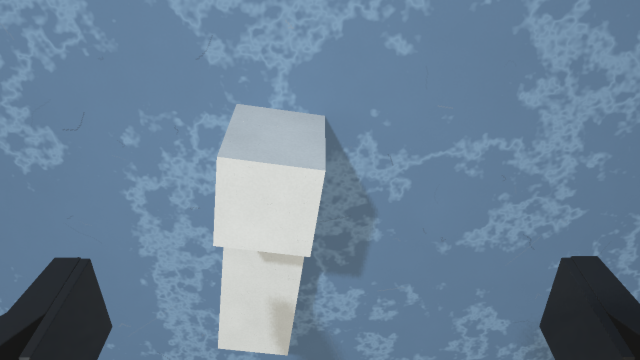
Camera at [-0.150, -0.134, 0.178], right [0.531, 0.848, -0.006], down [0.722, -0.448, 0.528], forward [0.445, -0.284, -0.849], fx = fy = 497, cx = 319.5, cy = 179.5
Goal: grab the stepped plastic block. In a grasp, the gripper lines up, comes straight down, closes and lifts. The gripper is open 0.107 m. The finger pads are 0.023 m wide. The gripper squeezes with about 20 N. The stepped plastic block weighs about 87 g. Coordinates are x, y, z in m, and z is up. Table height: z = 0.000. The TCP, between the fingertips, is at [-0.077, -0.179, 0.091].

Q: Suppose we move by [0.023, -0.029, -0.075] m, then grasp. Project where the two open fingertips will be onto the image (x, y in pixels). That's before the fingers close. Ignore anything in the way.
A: [161, 223] and [425, 223]

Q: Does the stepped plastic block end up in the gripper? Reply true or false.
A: true

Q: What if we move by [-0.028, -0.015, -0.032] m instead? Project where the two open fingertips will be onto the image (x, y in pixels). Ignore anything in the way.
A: [35, 170] and [419, 168]

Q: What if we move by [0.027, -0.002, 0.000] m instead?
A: [169, 359] and [573, 359]

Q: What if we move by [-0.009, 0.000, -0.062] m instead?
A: [152, 144] and [468, 142]
